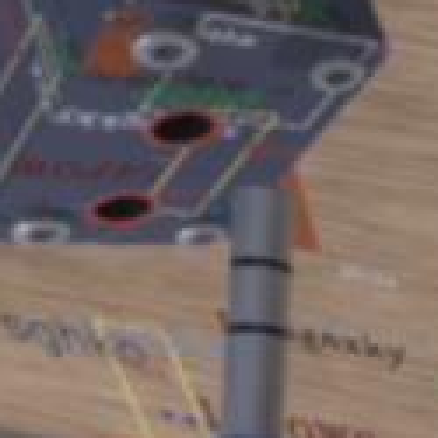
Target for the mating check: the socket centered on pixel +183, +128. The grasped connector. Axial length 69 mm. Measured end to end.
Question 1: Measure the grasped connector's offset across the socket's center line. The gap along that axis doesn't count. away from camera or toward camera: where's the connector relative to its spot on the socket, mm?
toward camera, 4 mm
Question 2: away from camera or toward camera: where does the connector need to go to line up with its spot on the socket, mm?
away from camera, 4 mm
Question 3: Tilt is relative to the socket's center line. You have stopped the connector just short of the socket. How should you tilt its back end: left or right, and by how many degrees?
Right, 20°
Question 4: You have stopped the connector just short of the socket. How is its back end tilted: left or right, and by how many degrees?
Left, 20°
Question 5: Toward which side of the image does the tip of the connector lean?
Right
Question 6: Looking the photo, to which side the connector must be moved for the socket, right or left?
Left
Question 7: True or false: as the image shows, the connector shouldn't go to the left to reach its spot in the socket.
False
